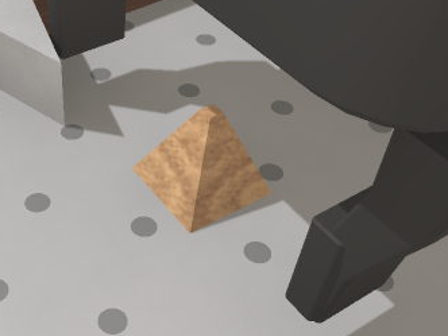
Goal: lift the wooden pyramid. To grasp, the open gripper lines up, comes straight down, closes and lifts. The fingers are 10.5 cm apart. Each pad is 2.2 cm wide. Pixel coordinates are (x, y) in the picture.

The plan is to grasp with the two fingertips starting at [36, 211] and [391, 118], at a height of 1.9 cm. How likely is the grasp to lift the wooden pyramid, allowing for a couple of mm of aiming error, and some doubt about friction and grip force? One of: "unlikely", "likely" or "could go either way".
could go either way
